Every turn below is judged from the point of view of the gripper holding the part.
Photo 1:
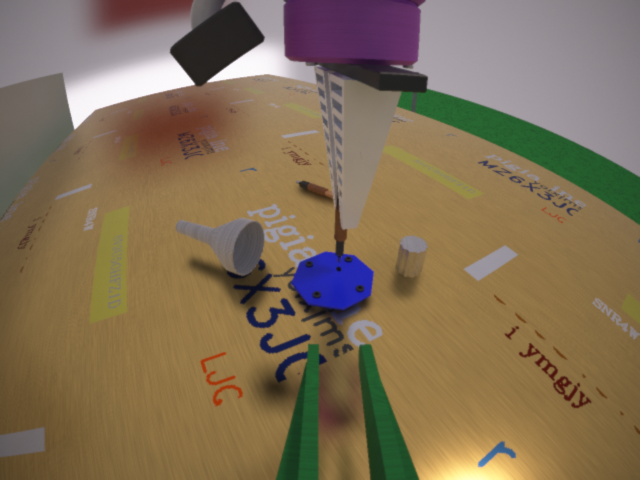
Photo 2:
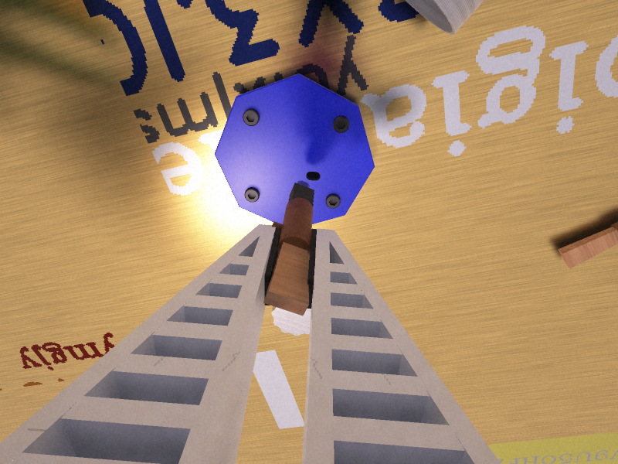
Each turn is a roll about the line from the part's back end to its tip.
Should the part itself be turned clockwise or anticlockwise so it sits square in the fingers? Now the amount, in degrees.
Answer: anticlockwise, 18°
